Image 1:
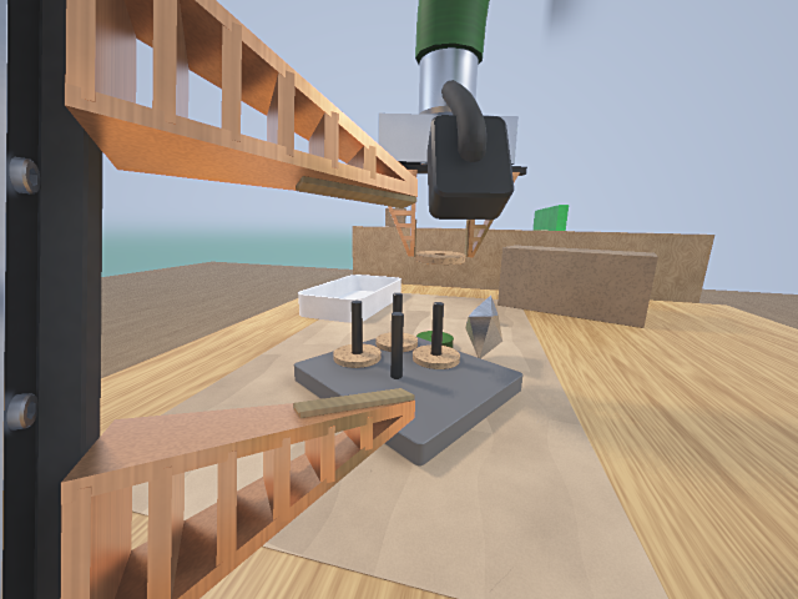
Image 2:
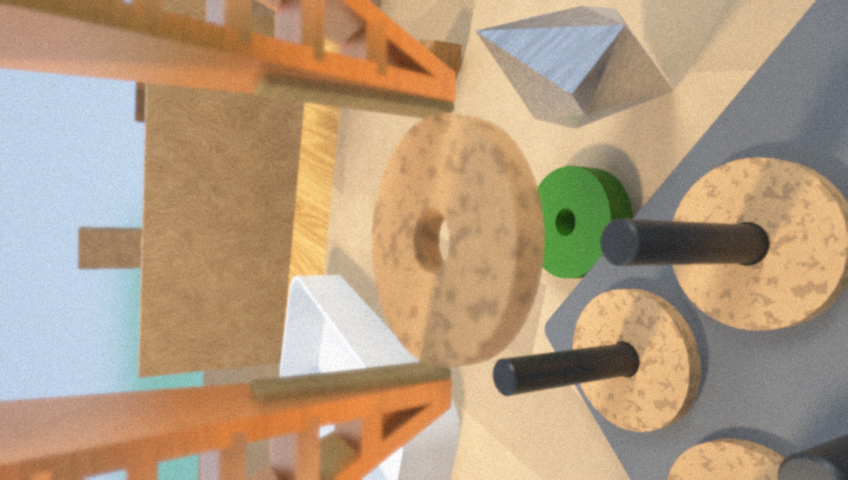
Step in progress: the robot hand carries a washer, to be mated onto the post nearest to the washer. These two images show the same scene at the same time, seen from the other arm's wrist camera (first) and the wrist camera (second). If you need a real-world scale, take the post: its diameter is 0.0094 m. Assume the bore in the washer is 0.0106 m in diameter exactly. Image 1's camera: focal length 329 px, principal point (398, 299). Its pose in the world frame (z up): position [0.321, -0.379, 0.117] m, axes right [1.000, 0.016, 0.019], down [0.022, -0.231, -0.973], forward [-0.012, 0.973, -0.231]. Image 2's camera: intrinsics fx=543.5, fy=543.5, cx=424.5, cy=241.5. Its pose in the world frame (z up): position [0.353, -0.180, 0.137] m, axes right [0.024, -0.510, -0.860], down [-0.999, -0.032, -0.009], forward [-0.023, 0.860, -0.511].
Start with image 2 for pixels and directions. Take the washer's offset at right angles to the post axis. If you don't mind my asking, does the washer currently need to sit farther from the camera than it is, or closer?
closer

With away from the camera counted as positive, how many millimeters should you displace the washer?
-3.8 mm

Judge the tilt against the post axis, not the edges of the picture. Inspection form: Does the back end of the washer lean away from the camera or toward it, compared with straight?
The back end leans 3° toward the camera.

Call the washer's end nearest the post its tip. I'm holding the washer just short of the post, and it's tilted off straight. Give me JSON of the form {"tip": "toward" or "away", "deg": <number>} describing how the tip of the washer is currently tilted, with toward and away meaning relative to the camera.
{"tip": "away", "deg": 3}
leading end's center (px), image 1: (440, 260)
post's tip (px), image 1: (438, 302)
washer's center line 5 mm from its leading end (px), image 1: (440, 254)
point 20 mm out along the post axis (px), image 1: (439, 279)
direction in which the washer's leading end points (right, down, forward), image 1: [-0.02, 0.96, 0.27]
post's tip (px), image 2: (616, 242)
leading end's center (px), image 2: (457, 240)
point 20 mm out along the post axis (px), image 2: (540, 241)
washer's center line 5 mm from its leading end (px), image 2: (432, 240)
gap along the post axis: 35.4 mm
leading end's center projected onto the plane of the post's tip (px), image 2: (601, 242)
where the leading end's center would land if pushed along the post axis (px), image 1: (438, 301)
